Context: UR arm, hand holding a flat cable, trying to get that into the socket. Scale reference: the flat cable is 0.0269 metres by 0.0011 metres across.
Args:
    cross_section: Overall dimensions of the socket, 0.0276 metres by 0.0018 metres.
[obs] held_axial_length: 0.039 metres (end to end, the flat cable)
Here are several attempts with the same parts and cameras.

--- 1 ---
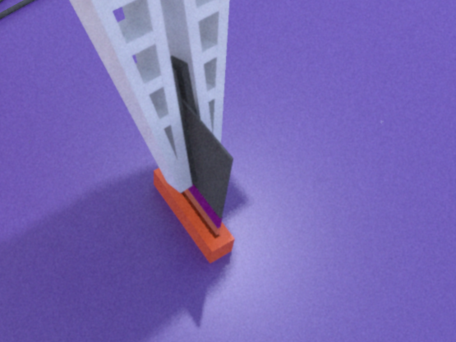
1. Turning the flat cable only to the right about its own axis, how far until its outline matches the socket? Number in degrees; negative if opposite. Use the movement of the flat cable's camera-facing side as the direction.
0

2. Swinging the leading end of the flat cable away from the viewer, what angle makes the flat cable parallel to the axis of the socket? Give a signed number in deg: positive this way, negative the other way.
0

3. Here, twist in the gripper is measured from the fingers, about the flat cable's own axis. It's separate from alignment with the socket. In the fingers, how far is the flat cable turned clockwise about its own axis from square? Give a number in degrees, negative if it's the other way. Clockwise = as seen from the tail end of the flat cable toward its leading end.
6

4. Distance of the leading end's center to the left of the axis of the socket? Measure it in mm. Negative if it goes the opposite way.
-0.3

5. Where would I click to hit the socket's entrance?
x=192, y=203

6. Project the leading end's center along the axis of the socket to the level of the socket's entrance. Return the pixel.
x=193, y=203

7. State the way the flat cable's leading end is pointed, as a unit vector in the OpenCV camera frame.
[0.00, 0.60, 0.80]

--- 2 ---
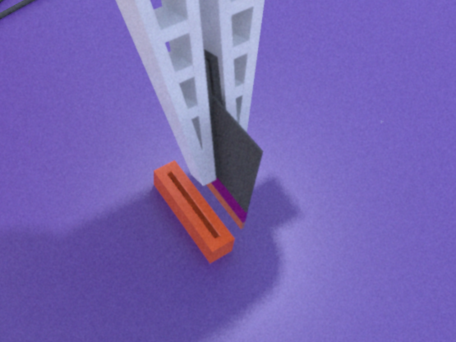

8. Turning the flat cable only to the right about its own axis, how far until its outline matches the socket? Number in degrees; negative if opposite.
0

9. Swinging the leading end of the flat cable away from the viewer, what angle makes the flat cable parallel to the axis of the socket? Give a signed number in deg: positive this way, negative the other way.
0

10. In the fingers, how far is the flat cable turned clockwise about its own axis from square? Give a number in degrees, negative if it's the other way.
0

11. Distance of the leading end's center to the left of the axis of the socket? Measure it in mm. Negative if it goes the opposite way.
-7.3

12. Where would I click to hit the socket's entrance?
x=192, y=203

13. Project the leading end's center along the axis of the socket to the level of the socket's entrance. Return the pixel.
x=216, y=200

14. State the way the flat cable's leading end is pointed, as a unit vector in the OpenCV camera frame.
[0.00, 0.60, 0.80]

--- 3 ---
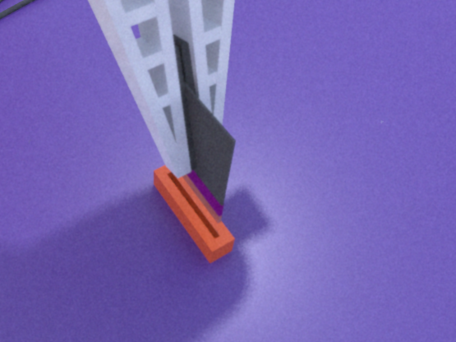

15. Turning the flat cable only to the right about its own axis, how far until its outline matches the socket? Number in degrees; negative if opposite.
0

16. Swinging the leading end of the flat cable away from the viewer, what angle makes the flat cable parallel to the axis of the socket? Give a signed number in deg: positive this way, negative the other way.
0

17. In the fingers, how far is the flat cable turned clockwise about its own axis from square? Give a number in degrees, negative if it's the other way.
0

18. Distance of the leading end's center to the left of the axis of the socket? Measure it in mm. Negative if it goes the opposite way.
0.0

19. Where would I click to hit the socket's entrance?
x=192, y=203

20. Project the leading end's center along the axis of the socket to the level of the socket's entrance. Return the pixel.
x=192, y=203

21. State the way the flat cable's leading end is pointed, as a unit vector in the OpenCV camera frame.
[0.00, 0.60, 0.80]
